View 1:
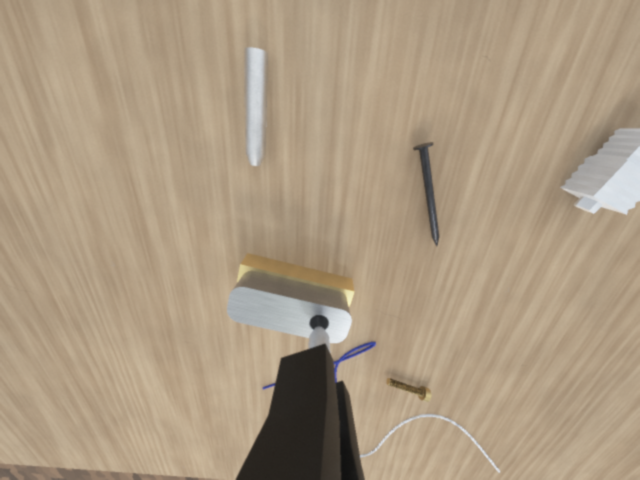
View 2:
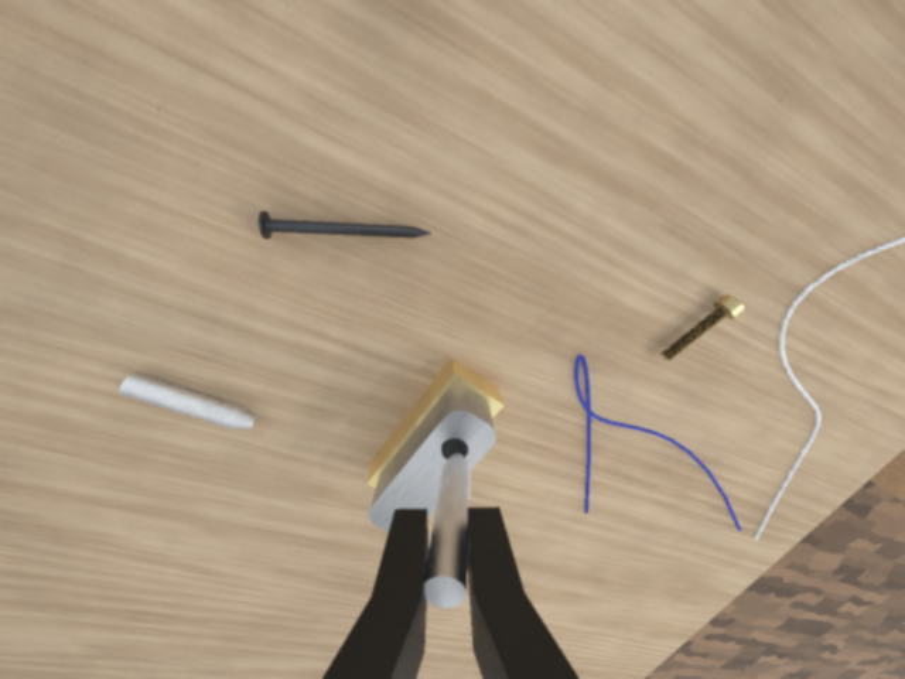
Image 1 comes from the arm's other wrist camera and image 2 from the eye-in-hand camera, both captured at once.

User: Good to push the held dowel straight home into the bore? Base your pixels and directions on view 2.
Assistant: No. Tilt the held dowel's back end 3.9° right, pivoting on its tip. Shift the held dowel 1.2 mm left. Then push it straight in.
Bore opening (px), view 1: (319, 323)
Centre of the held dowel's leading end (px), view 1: (319, 331)
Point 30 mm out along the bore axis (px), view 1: (318, 363)
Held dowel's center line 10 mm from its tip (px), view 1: (319, 342)
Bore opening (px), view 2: (454, 450)
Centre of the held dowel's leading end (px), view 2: (457, 459)
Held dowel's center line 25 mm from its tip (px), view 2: (452, 507)
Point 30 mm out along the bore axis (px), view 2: (454, 507)
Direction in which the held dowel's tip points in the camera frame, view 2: [0.08, -0.30, 0.95]
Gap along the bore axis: 5.4 mm
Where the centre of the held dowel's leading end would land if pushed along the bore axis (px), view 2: (457, 451)
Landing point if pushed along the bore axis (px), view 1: (319, 325)
